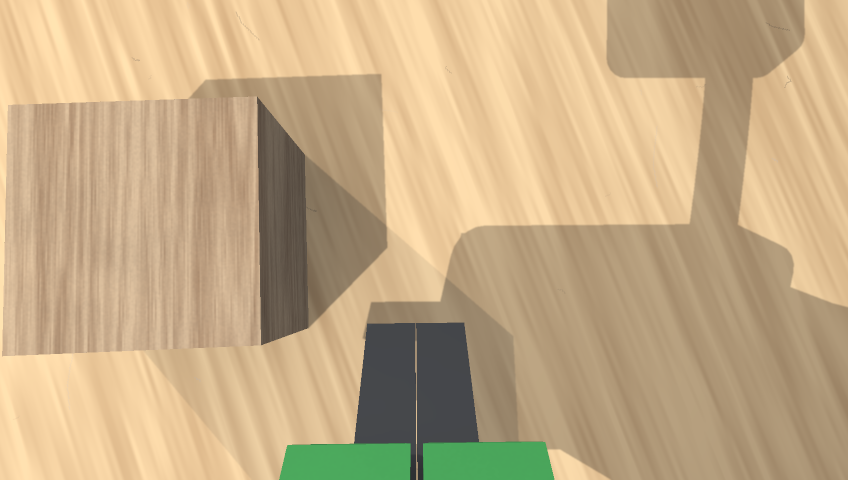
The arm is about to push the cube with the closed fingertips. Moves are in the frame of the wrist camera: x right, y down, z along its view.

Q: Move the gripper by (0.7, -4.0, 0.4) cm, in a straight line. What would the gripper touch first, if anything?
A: Nothing

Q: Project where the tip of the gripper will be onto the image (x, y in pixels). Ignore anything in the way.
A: (443, 199)

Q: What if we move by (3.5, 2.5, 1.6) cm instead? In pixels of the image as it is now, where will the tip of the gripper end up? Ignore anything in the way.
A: (543, 439)

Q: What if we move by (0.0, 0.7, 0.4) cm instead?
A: (416, 384)
